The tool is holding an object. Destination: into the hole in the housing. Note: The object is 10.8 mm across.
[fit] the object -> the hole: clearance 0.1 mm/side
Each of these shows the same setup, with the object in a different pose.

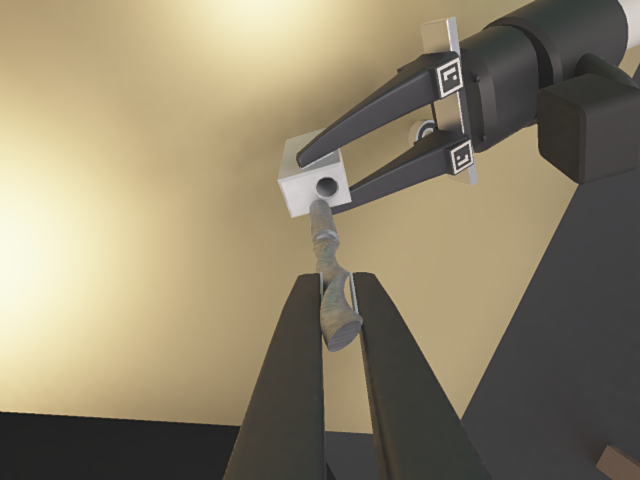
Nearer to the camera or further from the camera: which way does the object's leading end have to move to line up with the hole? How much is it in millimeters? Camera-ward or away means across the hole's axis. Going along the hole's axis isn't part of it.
Nearer, 9.9 mm

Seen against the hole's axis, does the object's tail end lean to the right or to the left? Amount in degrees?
Right, 2.6 deg

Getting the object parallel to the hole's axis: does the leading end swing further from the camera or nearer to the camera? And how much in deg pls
Nearer, 10.5 deg

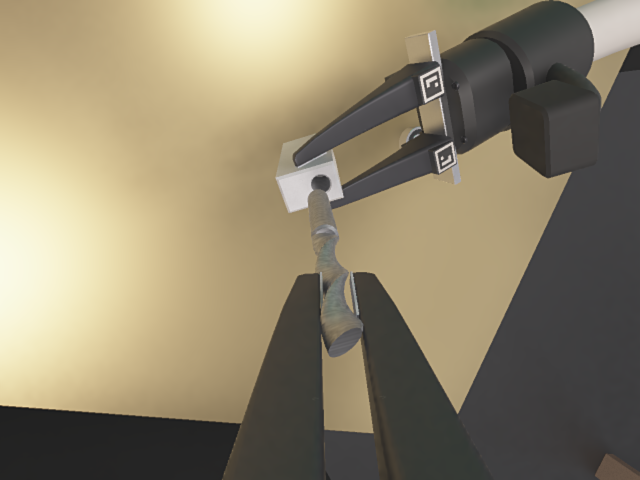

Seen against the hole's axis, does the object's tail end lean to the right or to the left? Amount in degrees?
Right, 2.3 deg

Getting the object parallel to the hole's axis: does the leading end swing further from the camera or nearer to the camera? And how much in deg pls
Nearer, 5.0 deg

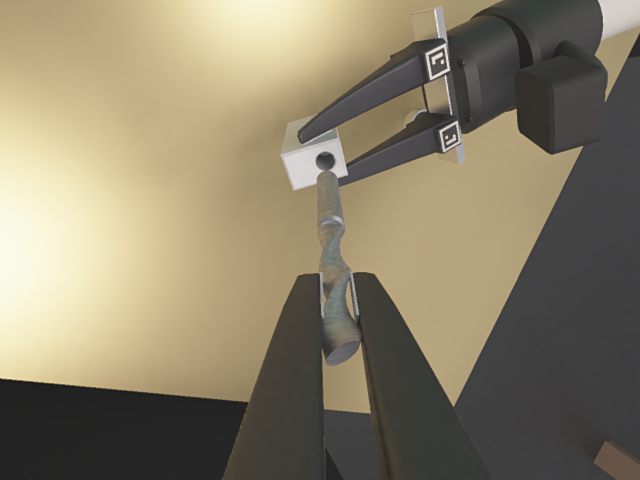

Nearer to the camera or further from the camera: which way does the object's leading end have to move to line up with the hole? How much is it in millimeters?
0.0 mm

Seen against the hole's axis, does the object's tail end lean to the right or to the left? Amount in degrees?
0.0 deg

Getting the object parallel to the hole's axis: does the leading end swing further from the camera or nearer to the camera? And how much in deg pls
0.0 deg

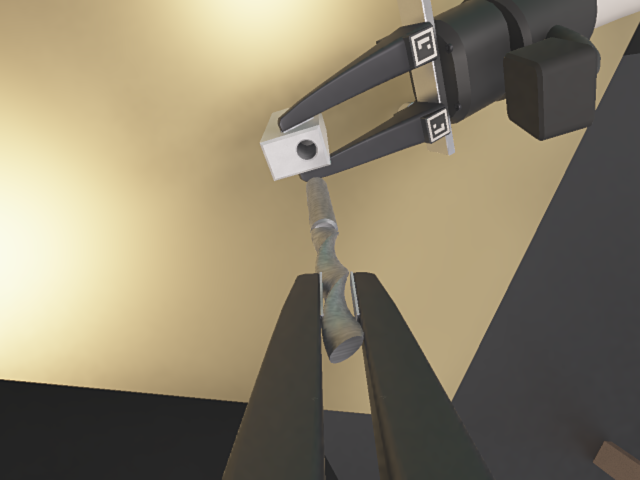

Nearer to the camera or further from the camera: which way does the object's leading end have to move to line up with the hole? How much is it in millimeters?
Nearer, 11.7 mm

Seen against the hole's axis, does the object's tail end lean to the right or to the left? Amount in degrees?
Right, 3.1 deg

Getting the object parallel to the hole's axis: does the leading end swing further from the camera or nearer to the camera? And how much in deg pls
Nearer, 2.5 deg

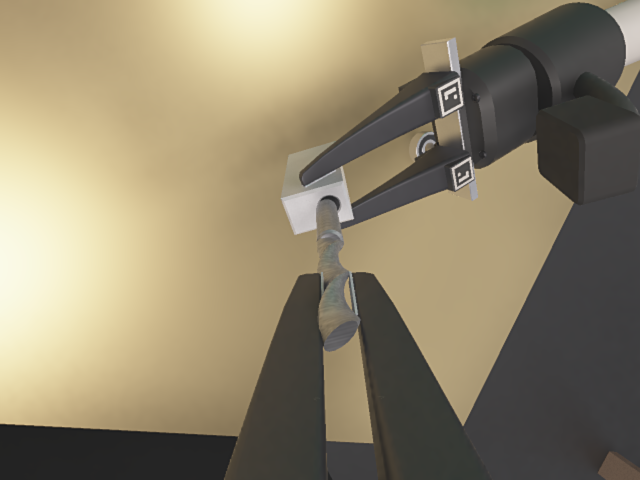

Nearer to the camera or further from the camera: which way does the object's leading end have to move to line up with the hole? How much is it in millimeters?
Nearer, 1.1 mm

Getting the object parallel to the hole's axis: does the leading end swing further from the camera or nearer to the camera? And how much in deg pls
Nearer, 10.0 deg

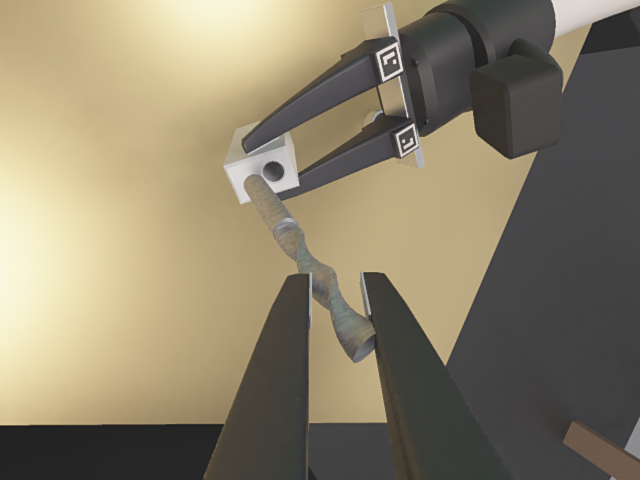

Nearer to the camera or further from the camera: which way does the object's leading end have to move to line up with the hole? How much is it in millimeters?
Nearer, 2.0 mm

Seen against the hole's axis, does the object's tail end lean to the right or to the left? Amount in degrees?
Right, 17.0 deg

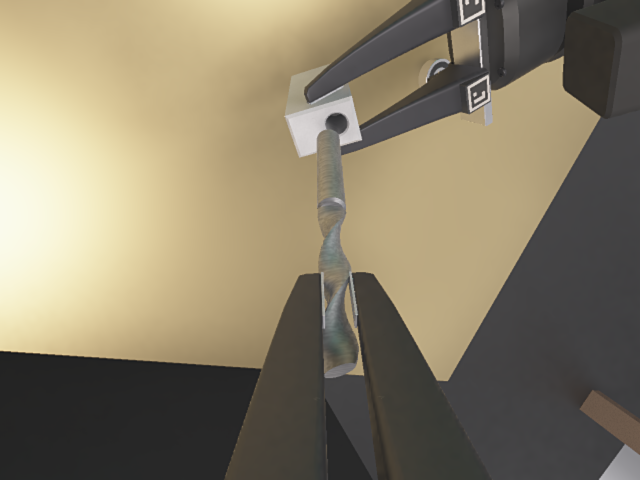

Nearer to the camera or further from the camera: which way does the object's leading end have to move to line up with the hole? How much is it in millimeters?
Nearer, 1.4 mm

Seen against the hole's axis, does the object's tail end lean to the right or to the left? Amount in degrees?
Left, 1.2 deg

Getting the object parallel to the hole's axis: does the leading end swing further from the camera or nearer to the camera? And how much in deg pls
Further, 8.0 deg

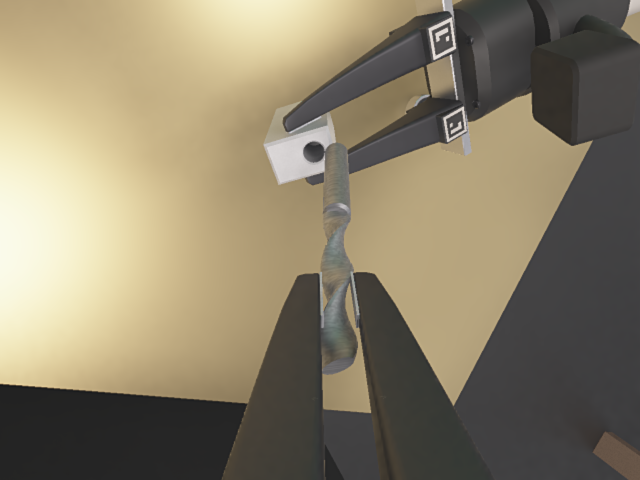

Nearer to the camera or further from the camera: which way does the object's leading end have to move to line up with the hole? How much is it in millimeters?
Further, 2.5 mm

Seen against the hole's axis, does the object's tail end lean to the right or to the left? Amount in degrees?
Left, 2.8 deg

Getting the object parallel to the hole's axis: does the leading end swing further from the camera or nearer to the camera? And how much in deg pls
Further, 8.3 deg
